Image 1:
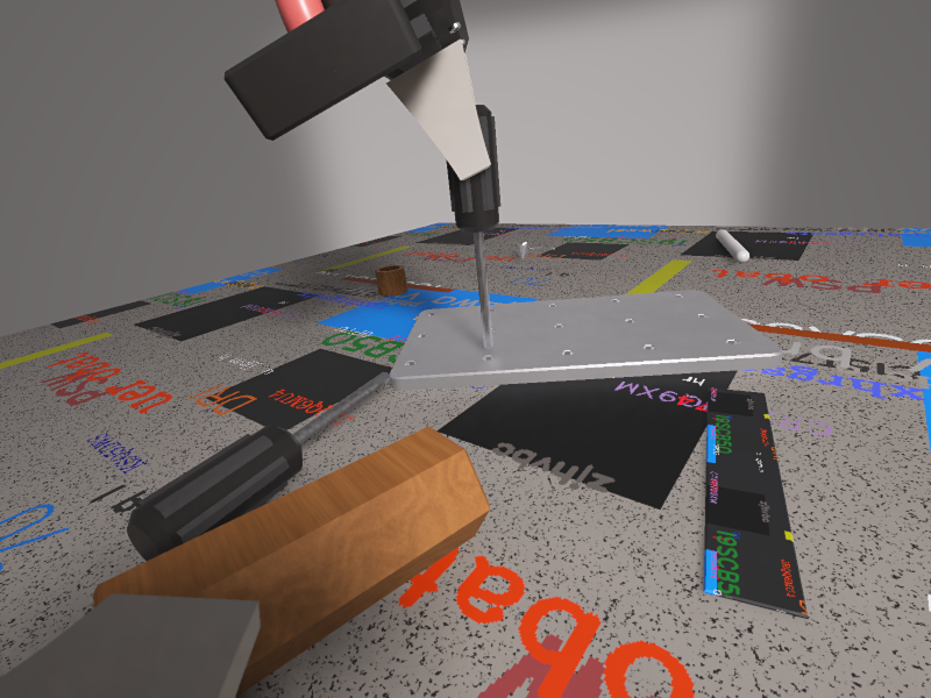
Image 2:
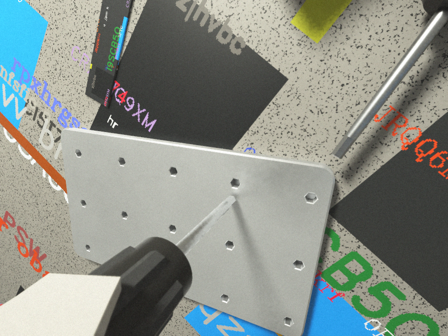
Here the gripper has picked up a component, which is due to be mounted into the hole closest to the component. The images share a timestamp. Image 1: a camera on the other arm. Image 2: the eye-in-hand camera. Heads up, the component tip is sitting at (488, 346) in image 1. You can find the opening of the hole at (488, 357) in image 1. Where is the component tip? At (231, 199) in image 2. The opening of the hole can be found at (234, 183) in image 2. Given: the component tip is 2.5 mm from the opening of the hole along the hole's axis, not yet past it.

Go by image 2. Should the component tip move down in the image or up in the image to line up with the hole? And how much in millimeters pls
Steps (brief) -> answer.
Leading end at (231, 199), hole at (234, 183)
Gap along the axis ≈ 2.5 mm
Pushed straight in, it lands at (233, 197)
Its miss has a component of 14.6 px down in the image
Scale that way ≈ 1.64 px/mm
Offset = 14.6 / 1.64 = 8.9 mm
So: 8.9 mm up

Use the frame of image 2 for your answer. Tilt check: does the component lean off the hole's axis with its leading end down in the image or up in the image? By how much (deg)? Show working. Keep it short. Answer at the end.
Leading end at (231, 199)
50 mm back along its center line: (187, 243)
If it were straight, that would be at (187, 244)
The difference has a component of 1.1 px up in the image
At about 2.36 px/mm, that's 1.1 / 2.36 = 0.5 mm
Its rear end leans asin(0.5 / 50) = 1° that way, so its leading end points down in the image
So: 1° down

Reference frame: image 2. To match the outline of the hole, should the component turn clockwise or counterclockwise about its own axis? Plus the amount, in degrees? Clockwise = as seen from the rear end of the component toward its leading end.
Hard to tell from this view: somewhere between 7° clockwise and 21° counterclockwise. I'd look again from closer, or from another side.

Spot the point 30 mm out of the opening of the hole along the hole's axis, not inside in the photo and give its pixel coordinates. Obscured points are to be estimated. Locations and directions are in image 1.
(483, 303)

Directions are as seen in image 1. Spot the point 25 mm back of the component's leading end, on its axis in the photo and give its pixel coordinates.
(484, 302)

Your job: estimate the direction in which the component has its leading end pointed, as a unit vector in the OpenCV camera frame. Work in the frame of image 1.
[0.09, 0.92, 0.39]

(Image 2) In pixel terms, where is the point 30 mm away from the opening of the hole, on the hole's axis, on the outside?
(213, 201)

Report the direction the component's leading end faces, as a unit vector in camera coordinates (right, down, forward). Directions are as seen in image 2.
[0.36, -0.22, 0.91]

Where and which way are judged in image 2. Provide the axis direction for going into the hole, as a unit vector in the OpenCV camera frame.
[0.36, -0.23, 0.91]

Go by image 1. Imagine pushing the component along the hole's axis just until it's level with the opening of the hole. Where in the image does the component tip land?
(489, 351)
